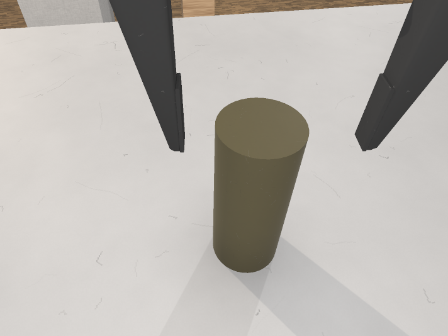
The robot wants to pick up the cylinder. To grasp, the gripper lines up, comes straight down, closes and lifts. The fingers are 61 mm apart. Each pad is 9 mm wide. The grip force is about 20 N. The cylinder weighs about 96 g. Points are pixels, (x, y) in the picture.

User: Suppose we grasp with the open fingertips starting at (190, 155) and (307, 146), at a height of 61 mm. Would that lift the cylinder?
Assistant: No.
